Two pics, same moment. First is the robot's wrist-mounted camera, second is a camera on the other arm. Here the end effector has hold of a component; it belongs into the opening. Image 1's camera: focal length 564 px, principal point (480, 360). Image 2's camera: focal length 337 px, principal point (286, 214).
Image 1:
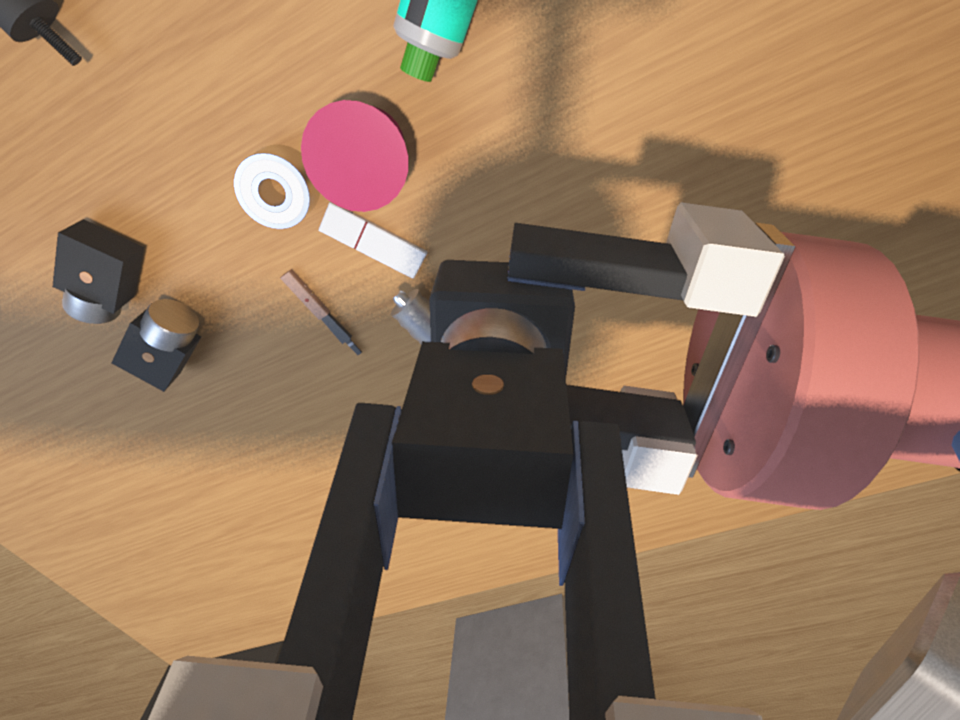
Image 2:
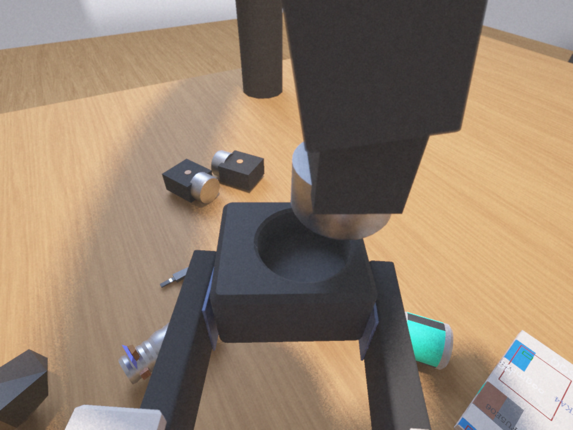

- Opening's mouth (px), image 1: (498, 356)
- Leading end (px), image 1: (493, 353)
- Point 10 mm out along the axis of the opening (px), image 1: (497, 375)
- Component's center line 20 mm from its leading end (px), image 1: (488, 400)
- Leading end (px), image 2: (340, 205)
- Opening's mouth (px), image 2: (304, 241)
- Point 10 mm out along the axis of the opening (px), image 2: (306, 217)
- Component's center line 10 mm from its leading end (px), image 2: (345, 176)
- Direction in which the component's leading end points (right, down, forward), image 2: [-0.02, 0.73, 0.69]
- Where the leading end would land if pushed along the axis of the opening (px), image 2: (334, 237)
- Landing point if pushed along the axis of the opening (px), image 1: (495, 327)
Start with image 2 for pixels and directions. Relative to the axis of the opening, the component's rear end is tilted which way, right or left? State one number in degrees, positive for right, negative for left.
-0.2
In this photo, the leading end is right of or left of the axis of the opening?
Right
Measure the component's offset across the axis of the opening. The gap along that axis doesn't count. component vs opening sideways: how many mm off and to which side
9.0 mm, right
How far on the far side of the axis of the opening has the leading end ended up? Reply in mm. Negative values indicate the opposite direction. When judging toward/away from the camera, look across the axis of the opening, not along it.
3.1
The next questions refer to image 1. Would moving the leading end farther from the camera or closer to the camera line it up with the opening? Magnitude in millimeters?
9.4 mm farther
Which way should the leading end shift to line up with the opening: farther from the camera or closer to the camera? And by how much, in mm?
9.4 mm farther
